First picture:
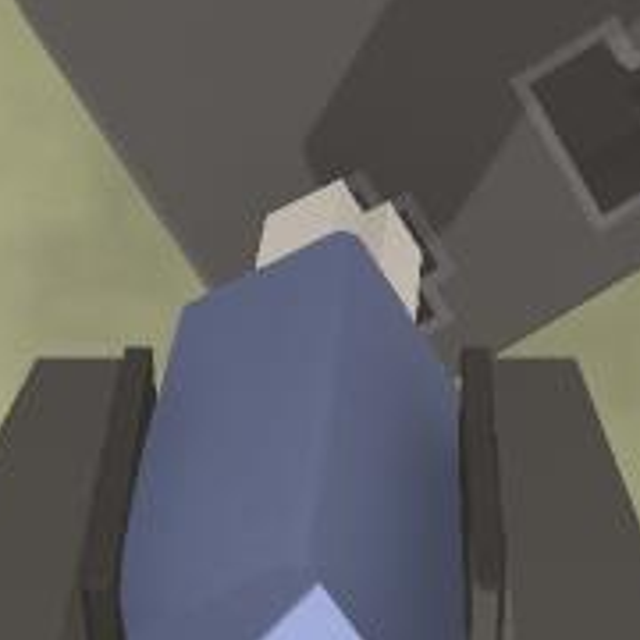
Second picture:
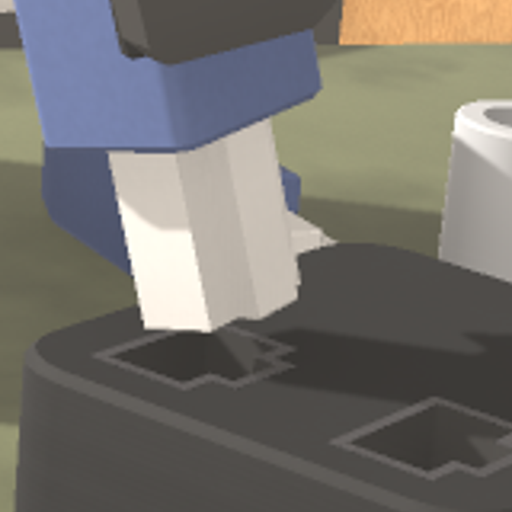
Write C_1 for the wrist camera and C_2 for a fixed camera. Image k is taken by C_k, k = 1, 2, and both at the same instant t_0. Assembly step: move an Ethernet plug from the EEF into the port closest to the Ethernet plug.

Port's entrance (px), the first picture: (358, 276)
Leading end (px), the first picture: (343, 255)
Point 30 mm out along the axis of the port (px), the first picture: (399, 411)
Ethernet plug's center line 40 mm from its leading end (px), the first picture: (294, 586)
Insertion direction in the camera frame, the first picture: [-0.09, -0.38, 0.92]
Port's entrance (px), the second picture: (195, 352)
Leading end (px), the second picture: (224, 308)
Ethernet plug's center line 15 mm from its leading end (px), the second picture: (187, 123)
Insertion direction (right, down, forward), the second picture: [-0.15, 0.92, 0.36]
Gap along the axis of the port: 3 mm
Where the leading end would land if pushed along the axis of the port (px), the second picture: (221, 344)
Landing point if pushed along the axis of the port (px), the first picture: (340, 244)
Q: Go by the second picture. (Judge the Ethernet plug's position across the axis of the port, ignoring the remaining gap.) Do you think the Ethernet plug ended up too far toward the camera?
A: No
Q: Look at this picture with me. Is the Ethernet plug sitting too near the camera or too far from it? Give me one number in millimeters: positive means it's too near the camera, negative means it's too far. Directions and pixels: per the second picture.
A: -2 mm
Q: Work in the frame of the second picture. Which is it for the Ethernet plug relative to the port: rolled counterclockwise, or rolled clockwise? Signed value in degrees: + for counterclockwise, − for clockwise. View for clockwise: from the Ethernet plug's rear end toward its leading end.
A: -0.4
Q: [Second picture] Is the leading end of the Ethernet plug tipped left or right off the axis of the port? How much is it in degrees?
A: Right, 15.9°
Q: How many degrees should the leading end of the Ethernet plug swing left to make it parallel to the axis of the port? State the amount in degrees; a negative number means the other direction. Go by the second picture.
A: 15.9
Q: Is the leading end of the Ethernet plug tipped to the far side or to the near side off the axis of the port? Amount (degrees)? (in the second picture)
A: Near side, 3.0°
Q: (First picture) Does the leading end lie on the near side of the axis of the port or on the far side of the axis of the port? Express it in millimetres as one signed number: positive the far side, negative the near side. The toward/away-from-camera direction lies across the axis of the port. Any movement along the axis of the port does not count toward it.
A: -3
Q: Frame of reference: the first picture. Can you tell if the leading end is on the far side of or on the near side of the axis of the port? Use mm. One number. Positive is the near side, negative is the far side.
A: 3
